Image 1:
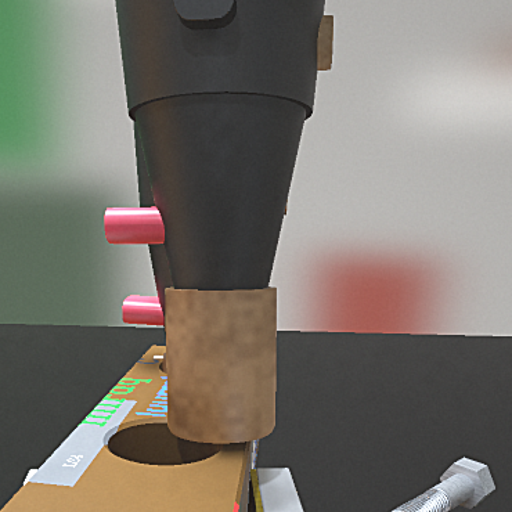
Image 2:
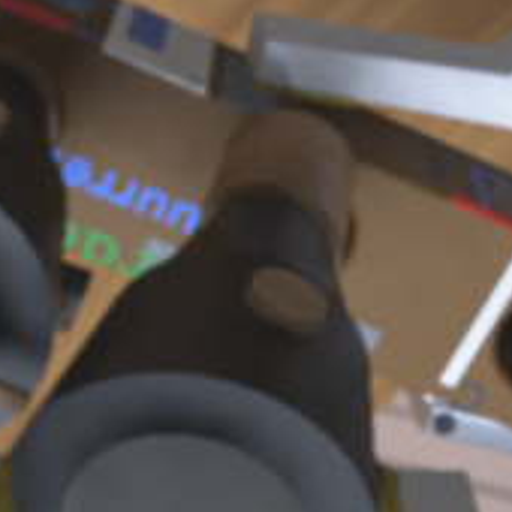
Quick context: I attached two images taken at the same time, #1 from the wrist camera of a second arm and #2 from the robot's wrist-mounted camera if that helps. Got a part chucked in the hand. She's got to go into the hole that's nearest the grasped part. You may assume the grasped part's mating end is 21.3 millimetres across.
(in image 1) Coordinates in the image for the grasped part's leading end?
[221, 428]

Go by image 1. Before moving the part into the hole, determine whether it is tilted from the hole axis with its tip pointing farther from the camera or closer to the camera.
Closer

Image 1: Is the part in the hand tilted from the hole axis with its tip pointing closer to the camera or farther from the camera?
Closer

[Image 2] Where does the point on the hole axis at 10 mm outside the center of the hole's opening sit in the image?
[289, 261]

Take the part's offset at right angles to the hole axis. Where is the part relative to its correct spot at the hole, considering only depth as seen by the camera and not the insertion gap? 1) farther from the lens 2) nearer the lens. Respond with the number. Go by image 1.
1

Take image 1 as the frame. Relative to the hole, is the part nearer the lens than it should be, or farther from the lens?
Farther

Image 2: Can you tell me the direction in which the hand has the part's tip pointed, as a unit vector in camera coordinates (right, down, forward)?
[0.11, -0.47, 0.88]

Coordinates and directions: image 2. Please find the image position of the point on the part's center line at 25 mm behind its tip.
[268, 242]

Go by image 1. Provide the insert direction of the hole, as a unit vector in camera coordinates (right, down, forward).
[-0.04, 0.96, 0.28]

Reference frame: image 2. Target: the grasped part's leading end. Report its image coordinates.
[289, 170]

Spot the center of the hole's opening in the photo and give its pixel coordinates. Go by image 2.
[289, 232]

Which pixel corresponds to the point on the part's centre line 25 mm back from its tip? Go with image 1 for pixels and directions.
[220, 302]

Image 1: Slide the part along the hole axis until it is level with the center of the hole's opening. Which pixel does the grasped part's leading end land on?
[220, 434]

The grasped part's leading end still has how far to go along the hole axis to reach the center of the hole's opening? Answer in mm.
1.4 mm

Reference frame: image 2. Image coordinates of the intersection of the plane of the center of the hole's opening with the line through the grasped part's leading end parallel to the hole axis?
[289, 167]

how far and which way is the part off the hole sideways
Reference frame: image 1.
11.2 mm right

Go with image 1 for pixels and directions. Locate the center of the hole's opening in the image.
[163, 439]
